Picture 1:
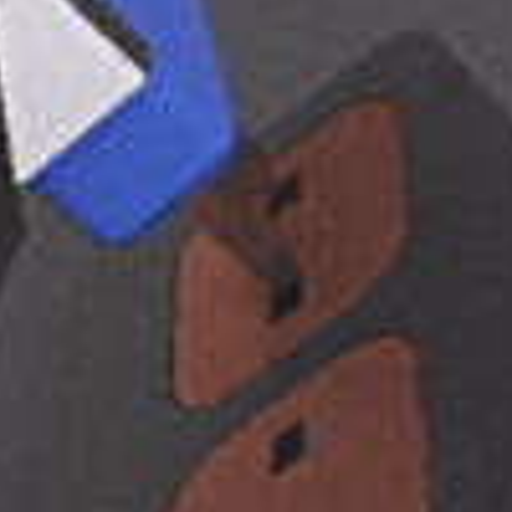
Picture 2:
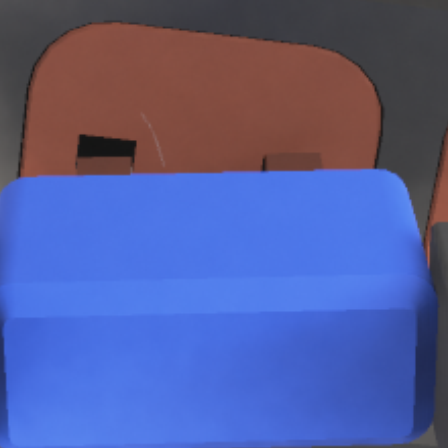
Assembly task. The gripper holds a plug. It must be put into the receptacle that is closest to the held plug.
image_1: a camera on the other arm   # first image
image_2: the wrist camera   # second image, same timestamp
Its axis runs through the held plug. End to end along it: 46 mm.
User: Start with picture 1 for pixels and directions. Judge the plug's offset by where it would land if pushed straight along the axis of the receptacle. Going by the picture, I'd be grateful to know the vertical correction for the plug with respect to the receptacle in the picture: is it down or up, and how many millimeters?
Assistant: Down, 0.9 mm

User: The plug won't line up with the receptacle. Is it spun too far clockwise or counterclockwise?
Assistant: It's spun 8° too far counterclockwise.
